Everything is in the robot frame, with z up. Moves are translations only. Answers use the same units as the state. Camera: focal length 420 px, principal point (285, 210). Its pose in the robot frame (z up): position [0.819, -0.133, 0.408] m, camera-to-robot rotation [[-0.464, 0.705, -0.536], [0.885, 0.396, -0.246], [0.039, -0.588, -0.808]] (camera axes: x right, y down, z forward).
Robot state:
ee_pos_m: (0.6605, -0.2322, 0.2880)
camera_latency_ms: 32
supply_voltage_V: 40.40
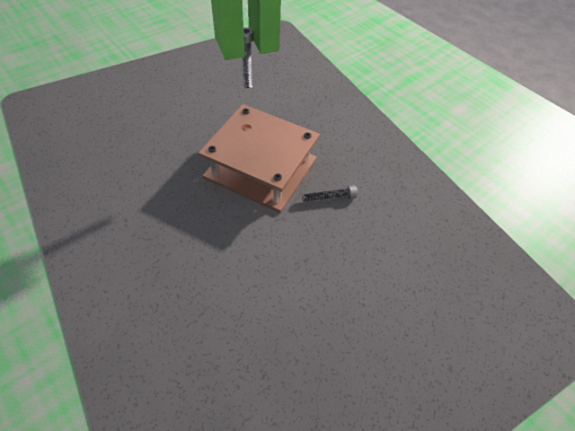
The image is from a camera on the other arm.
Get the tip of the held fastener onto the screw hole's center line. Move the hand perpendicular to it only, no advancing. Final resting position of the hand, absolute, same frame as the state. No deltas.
(0.6637, -0.2323, 0.2880)
